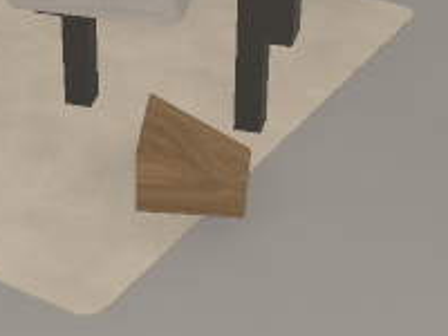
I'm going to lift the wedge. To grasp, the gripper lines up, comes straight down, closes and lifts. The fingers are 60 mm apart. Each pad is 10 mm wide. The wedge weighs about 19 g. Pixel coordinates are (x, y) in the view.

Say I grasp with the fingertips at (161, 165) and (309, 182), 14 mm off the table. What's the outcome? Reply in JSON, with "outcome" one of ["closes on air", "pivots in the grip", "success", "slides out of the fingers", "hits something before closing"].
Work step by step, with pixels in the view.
Way in: a finger hits the wedge at (137, 144).
Answer: {"outcome": "hits something before closing"}
